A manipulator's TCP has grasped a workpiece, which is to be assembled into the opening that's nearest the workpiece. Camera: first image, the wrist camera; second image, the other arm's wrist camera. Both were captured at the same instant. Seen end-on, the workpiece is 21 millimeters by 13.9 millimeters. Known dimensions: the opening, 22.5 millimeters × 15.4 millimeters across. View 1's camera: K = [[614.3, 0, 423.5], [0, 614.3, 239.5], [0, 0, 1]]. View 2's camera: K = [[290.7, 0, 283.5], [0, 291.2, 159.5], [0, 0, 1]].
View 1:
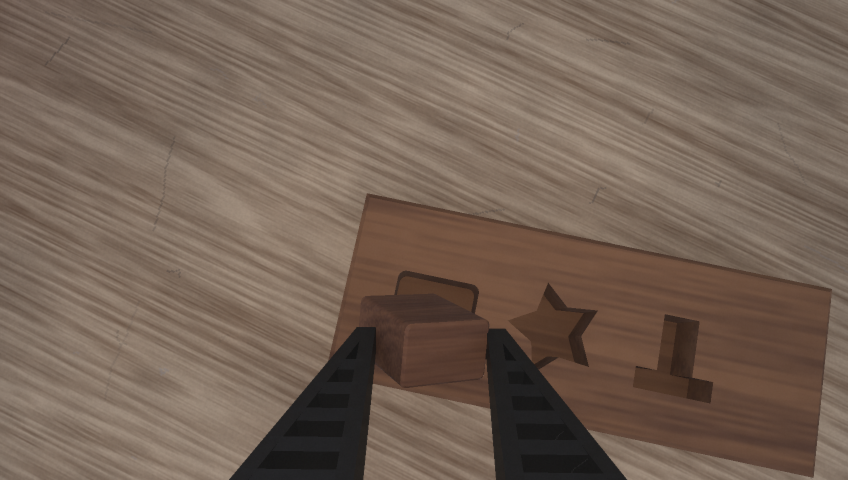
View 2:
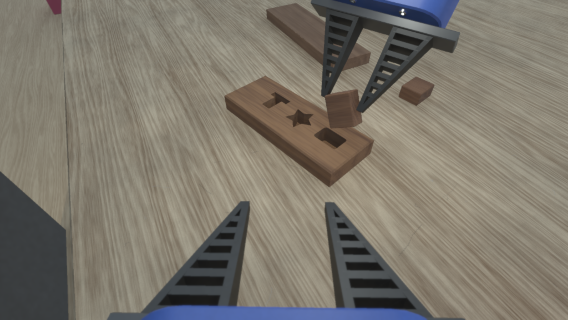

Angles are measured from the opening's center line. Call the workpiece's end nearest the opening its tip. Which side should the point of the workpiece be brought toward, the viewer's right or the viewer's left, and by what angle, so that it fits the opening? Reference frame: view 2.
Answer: The viewer's left, 18°

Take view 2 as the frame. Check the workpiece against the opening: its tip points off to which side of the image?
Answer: Right

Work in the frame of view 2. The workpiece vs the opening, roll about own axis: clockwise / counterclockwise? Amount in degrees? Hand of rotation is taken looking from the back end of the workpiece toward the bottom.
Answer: counterclockwise, 11°

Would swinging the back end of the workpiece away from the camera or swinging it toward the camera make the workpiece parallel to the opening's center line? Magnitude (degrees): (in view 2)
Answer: toward, 29°

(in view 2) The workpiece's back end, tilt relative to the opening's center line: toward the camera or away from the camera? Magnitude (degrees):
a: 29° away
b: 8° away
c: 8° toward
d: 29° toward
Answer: a

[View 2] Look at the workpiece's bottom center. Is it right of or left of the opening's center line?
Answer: right

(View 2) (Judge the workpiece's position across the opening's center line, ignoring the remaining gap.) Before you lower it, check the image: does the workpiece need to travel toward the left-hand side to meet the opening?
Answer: Yes

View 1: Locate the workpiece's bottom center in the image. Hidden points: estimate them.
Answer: (397, 321)

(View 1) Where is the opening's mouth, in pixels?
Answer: (434, 305)

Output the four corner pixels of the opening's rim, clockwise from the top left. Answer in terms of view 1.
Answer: (399, 269), (480, 285), (469, 341), (387, 324)

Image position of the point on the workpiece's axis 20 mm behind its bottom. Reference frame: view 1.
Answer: (436, 346)

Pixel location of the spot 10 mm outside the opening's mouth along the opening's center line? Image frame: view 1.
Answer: (435, 302)

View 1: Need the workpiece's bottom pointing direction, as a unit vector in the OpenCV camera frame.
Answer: [-0.47, -0.17, 0.87]

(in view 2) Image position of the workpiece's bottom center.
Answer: (346, 125)

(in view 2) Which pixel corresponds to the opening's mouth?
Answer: (330, 137)

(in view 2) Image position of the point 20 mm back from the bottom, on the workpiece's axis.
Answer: (341, 98)

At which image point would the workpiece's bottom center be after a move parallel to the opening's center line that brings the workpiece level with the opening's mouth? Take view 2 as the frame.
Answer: (343, 139)

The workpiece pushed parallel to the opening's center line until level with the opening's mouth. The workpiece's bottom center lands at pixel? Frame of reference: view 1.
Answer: (399, 323)

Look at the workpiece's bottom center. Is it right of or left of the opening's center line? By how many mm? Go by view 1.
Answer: left, 9.5 mm

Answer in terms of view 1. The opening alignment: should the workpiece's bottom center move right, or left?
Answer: right
